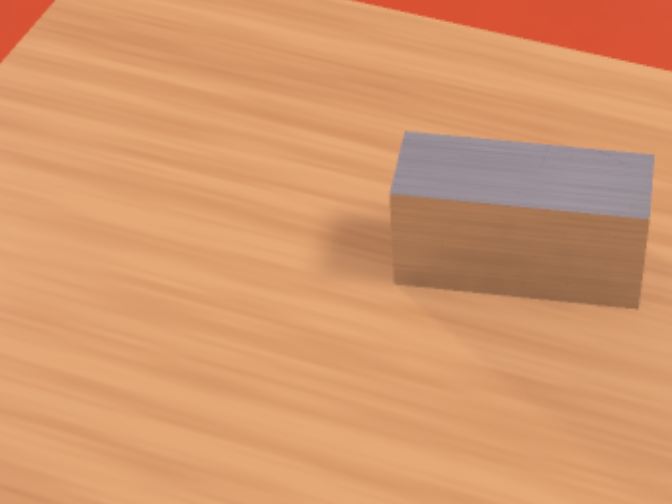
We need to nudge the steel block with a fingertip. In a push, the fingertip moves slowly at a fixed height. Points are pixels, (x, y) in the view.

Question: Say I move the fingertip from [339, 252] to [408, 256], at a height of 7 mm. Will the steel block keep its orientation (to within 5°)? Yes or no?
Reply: Yes
